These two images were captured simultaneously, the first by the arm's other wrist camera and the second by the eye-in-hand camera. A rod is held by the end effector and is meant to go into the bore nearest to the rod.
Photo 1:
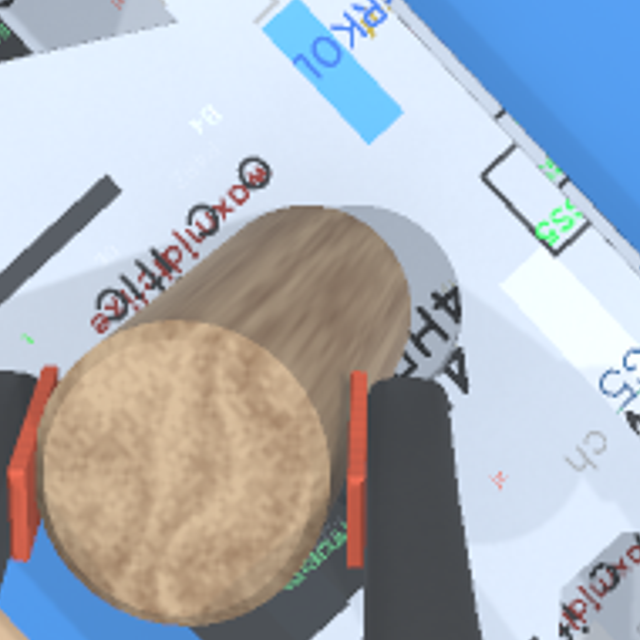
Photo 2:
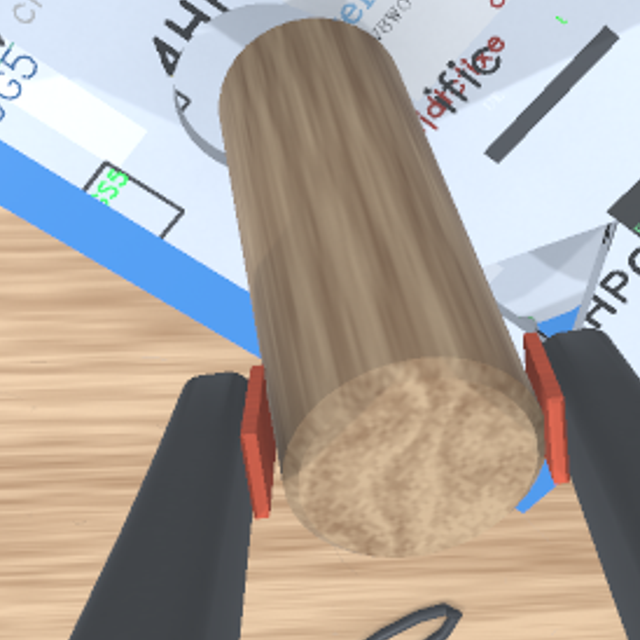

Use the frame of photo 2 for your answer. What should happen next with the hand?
Swing the rod's tail end 5° left, pivoting on its tip. Move the rod 5.5 mm left. Then push it straight in.
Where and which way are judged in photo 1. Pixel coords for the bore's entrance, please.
(357, 308)
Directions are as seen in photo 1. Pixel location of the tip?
(309, 307)
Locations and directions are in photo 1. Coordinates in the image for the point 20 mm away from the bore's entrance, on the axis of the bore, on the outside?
(350, 351)
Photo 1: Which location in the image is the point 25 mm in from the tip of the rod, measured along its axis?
(272, 354)
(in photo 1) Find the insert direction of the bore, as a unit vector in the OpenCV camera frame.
[0.03, -0.01, 1.00]
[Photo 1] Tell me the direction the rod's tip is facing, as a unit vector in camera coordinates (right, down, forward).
[0.12, 0.02, 0.99]
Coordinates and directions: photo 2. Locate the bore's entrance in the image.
(267, 92)
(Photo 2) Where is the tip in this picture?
(310, 101)
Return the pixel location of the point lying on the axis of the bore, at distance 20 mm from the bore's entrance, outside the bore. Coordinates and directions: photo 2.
(270, 169)
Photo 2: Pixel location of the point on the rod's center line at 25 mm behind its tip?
(340, 204)
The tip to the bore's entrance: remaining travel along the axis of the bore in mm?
2.8 mm
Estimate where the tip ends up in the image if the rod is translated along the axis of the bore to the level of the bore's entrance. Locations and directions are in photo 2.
(309, 91)
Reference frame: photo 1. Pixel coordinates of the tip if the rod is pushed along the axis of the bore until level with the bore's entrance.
(311, 301)
